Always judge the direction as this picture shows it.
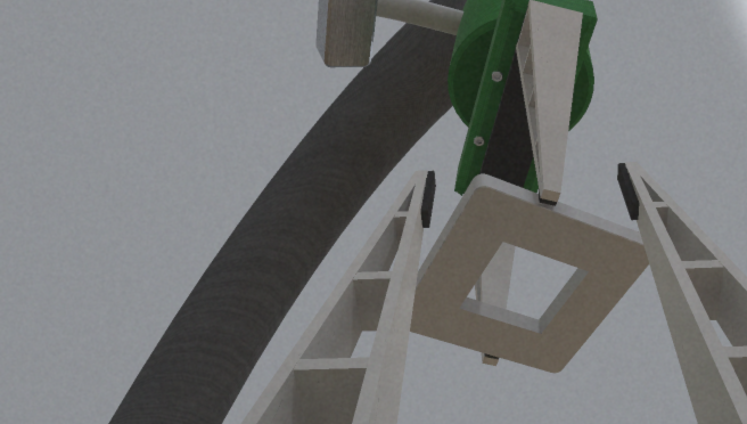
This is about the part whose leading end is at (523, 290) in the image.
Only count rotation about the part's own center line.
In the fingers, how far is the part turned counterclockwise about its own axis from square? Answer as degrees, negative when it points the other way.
-13
